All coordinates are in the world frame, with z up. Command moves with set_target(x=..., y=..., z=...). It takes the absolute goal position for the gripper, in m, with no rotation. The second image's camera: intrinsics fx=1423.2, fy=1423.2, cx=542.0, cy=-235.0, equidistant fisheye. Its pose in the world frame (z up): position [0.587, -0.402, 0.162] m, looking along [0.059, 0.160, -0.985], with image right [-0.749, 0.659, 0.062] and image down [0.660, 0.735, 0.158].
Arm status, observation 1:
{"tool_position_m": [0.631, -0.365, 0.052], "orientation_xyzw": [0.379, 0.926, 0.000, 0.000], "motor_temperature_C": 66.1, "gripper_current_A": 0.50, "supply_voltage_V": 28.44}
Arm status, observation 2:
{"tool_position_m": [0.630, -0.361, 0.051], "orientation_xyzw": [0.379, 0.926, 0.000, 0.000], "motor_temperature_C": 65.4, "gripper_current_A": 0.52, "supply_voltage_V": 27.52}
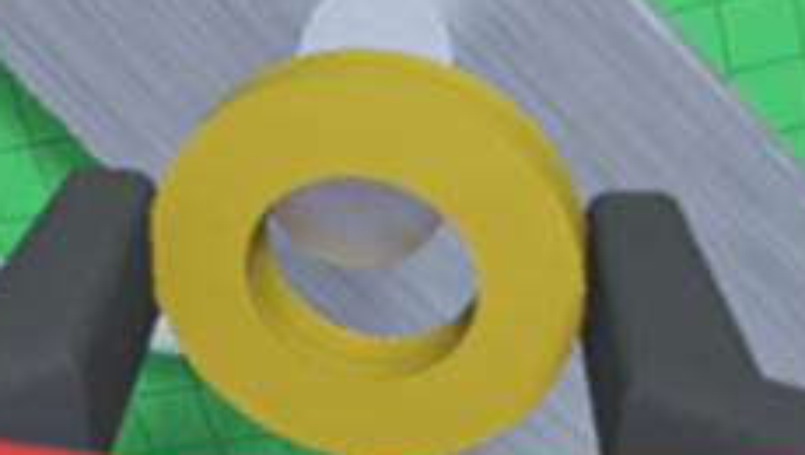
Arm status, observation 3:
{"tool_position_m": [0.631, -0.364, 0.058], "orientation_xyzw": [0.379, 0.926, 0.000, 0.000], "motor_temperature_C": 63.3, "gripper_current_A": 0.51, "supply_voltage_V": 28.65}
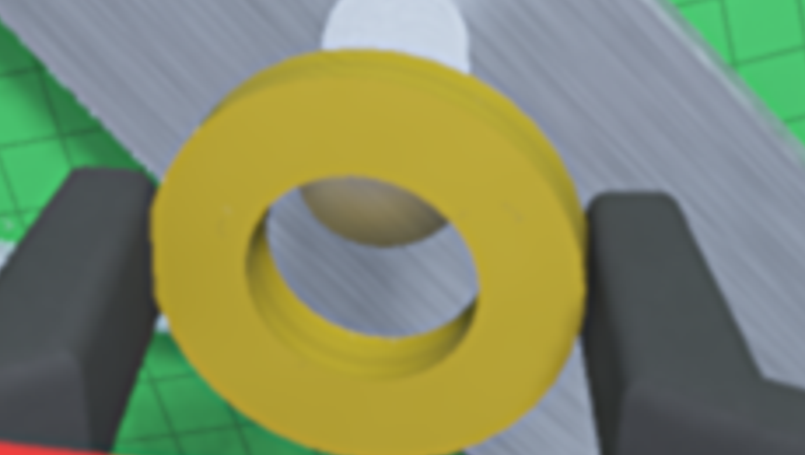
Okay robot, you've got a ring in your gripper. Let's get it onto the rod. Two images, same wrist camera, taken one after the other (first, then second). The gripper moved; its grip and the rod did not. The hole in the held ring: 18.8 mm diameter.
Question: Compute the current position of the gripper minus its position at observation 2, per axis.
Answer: [0.001, -0.003, 0.007]

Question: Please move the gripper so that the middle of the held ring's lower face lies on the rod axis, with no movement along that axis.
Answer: set_target(x=0.630, y=-0.365, z=0.058)

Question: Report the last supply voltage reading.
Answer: 28.65 V

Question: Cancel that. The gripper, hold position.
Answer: set_target(x=0.631, y=-0.364, z=0.058)
